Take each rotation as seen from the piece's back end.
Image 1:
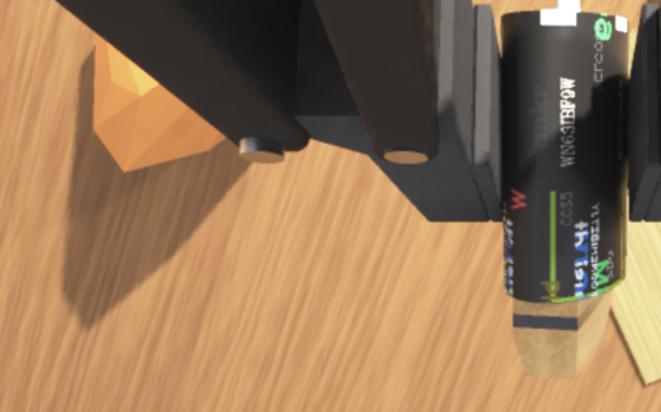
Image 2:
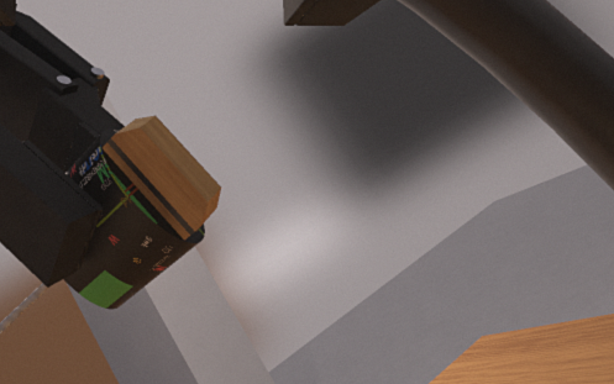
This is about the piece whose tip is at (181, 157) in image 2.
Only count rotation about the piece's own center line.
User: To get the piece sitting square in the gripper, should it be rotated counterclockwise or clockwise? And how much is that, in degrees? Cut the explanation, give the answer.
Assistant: counterclockwise, 12.2 degrees
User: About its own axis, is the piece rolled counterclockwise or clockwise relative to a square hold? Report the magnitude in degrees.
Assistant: clockwise, 12.2 degrees
